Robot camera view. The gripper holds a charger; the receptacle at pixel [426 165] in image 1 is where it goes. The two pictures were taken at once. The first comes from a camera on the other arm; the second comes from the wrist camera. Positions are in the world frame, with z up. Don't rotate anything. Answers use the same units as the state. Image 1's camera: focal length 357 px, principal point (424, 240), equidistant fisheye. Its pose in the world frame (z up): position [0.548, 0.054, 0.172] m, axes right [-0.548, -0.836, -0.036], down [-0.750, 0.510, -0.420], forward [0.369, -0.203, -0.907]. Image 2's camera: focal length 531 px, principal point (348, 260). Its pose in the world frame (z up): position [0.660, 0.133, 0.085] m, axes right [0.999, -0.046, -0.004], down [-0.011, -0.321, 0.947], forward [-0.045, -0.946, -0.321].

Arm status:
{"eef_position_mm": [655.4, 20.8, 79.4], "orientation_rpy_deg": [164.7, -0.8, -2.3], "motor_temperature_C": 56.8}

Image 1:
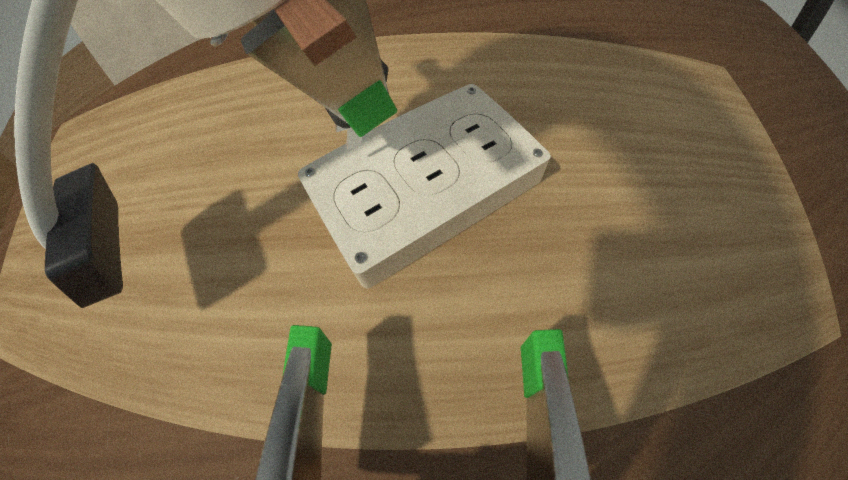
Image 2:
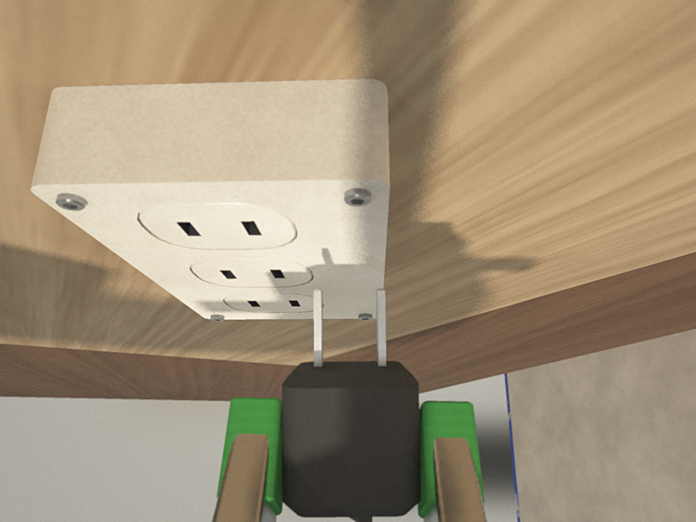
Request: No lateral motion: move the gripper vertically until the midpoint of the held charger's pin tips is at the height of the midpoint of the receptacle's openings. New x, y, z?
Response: [655.4, 20.8, 68.6]
